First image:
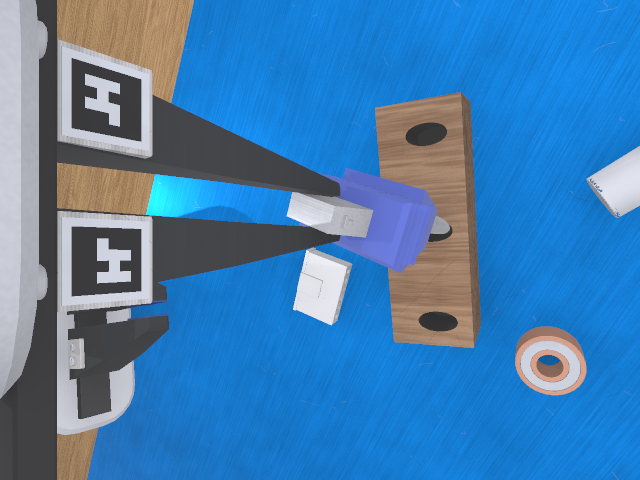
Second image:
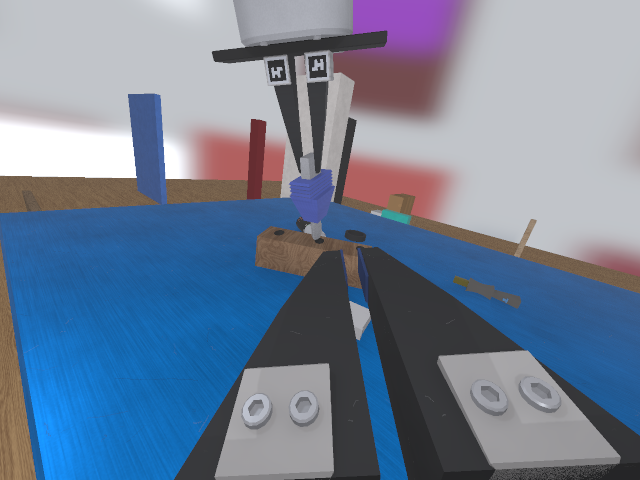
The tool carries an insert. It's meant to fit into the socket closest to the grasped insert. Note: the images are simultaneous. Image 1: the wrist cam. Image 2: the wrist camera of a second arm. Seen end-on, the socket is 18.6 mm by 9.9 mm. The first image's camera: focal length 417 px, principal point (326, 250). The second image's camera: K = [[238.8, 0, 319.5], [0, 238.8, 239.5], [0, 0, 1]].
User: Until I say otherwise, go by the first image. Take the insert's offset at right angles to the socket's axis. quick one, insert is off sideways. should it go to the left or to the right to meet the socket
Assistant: to the left

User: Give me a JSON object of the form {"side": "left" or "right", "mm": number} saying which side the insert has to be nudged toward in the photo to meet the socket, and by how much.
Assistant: {"side": "left", "mm": 2.8}

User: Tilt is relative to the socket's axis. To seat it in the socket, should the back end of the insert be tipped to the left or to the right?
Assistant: right

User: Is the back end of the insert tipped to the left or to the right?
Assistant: left

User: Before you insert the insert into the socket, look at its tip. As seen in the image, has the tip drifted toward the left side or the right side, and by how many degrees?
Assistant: The right side, 16 degrees

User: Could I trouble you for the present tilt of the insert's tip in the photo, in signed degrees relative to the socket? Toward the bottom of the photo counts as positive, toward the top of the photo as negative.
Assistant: +9°

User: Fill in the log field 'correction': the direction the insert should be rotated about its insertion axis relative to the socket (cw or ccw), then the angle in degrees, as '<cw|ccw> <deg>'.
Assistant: ccw 19

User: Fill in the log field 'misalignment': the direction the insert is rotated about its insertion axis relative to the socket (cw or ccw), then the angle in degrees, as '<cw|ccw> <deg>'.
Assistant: cw 19

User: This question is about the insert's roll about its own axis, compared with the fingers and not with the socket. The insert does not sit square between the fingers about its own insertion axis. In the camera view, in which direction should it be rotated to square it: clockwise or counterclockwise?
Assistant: Counterclockwise

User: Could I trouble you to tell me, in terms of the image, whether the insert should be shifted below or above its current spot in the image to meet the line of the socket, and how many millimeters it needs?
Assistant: Below, 3.6 mm

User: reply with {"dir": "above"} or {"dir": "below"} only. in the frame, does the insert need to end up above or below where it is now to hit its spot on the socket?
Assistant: {"dir": "below"}

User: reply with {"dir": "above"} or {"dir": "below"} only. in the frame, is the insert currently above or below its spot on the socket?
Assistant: {"dir": "above"}
